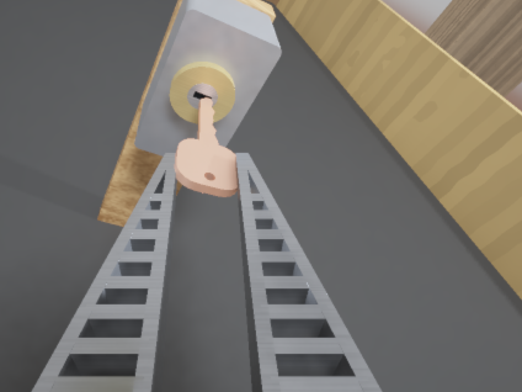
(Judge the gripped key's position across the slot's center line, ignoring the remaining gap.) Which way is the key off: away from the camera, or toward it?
away
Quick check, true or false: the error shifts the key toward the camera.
False
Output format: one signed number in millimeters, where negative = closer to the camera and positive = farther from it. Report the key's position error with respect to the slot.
1.8
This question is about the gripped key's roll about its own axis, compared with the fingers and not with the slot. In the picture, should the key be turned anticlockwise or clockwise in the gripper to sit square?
anticlockwise
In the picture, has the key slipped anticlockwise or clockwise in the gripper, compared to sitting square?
clockwise
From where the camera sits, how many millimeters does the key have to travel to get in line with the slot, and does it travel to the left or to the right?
2.4 mm, to the left
